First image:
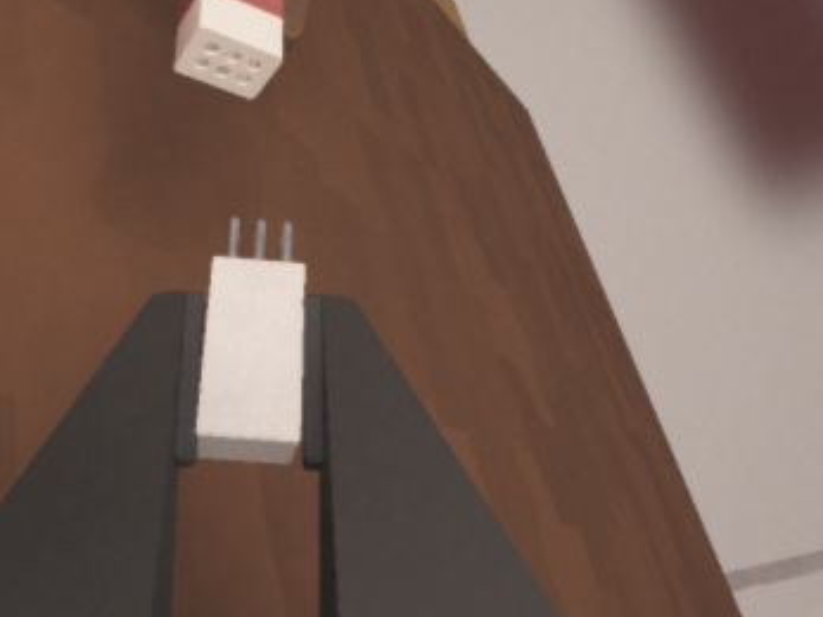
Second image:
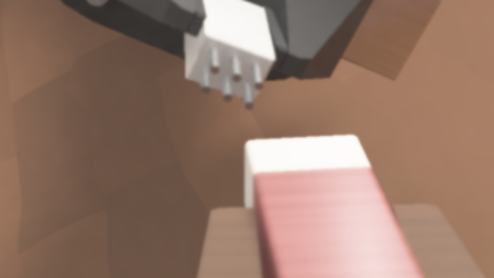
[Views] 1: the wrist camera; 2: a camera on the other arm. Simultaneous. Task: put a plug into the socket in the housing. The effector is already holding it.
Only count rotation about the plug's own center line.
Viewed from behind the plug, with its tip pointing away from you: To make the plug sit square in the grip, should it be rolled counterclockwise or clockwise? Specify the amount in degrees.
2.9° counterclockwise

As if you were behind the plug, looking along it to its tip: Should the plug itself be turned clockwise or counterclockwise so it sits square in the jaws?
counterclockwise
